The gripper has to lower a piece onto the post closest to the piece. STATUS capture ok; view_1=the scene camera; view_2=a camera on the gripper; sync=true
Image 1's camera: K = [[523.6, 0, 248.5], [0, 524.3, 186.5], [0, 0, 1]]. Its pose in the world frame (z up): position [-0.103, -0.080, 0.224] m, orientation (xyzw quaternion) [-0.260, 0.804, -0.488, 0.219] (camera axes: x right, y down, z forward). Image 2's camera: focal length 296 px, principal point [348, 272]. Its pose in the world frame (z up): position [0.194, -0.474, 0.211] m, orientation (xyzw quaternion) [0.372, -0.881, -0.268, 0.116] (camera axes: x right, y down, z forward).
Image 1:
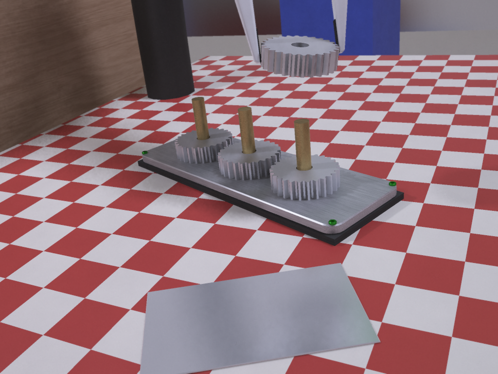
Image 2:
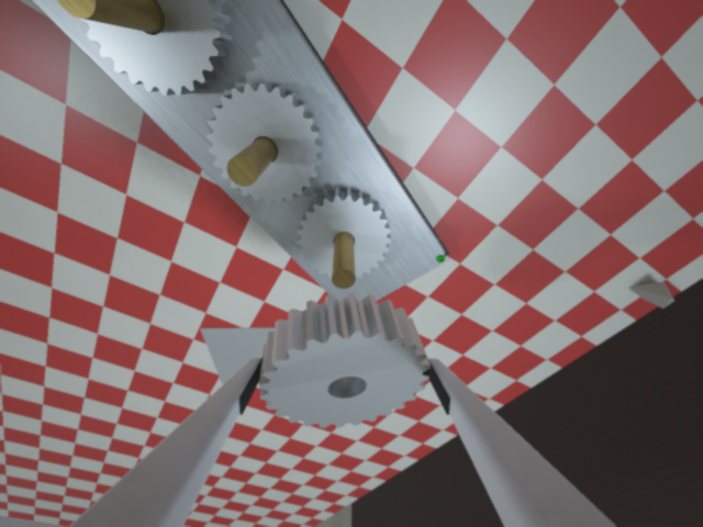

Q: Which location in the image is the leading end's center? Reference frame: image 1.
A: [298, 65]
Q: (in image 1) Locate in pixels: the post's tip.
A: [301, 121]
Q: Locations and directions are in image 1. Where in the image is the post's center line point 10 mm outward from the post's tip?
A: [300, 109]
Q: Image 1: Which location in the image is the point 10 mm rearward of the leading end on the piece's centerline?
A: [299, 53]
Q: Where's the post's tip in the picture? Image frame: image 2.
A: [343, 279]
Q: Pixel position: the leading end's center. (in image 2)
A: [342, 349]
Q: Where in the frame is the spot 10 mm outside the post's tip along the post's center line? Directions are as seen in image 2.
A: [343, 291]
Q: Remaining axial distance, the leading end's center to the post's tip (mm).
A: 45.0 mm
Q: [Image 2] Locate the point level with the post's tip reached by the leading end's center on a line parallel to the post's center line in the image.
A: [343, 281]
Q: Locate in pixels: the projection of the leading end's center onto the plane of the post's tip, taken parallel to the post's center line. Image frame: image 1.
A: [301, 121]
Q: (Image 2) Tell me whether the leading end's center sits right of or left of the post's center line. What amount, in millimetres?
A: 0.0 mm
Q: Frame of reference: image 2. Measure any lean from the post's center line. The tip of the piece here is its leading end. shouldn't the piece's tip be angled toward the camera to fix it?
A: no
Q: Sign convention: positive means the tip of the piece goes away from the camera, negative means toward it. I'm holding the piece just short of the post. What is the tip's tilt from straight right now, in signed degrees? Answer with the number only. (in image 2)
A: -4
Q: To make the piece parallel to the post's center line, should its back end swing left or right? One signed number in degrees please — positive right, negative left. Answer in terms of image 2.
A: -7
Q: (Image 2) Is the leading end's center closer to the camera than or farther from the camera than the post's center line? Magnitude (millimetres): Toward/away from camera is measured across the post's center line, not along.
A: 1.6 mm farther
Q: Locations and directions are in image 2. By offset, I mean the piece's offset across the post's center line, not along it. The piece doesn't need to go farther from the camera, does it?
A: No, it doesn't.
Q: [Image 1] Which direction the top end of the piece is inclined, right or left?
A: It is inclined to the right.
